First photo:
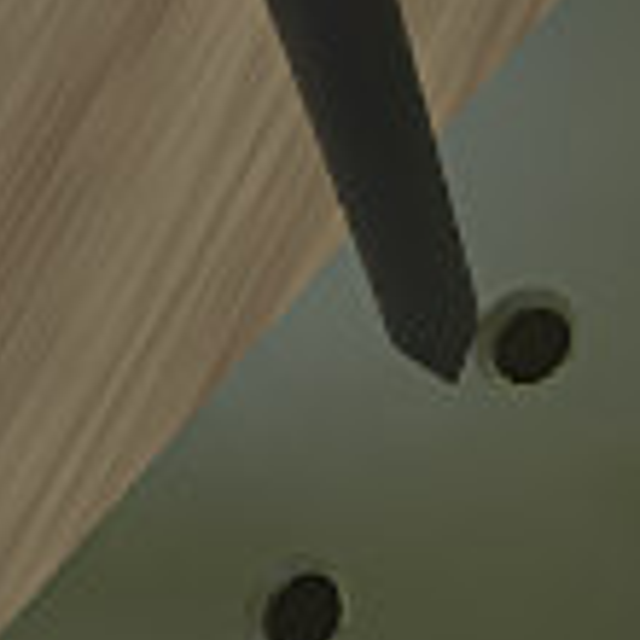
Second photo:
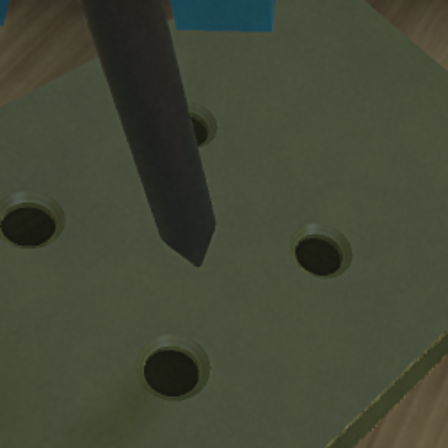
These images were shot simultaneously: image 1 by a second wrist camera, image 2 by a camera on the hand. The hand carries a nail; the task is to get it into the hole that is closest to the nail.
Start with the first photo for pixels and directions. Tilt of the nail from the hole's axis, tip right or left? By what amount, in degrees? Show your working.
Tip at (451,379)
30 mm back along its center line: (368,113)
If it were straight, that would be at (191,187)
The difference has a component of 155.7 px right
At about 18.83 px/mm, that's 155.7 / 18.83 = 8.3 mm
Its tail end leans asin(8.3 / 30) = 16° that way, so its tip points left
Answer: 16° left

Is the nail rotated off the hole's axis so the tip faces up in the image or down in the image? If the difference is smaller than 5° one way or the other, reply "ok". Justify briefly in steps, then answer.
Tip at (451,379)
30 mm back along its center line: (368,113)
If it were straight, that would be at (191,187)
The difference has a component of 66.8 px up in the image
At about 18.83 px/mm, that's 66.8 / 18.83 = 3.5 mm
Its tail end leans asin(3.5 / 30) = 7° that way, so its tip points down in the image
Answer: down

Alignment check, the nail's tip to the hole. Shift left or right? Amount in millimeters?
0.2 mm right

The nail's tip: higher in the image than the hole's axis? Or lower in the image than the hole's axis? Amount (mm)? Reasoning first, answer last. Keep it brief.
Tip at (451,379), hole at (525,339)
Gap along the axis ≈ 10.9 mm
Pushed straight in, it lands at (517,427)
Its miss has a component of 87.7 px down in the image
Scale that way ≈ 13.78 px/mm
Offset = 87.7 / 13.78 = 6.4 mm
Answer: 6.4 mm lower
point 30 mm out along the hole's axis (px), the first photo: (319,161)
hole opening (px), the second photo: (173,366)
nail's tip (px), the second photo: (198,263)
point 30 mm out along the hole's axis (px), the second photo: (224,207)
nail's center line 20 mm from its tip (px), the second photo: (168,160)
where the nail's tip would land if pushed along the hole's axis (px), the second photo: (182,315)

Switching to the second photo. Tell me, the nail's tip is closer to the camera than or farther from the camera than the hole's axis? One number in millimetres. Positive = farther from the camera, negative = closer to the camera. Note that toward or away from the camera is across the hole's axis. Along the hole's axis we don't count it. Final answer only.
6.3

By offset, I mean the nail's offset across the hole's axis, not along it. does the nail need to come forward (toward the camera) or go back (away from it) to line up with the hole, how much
forward, 6.3 mm
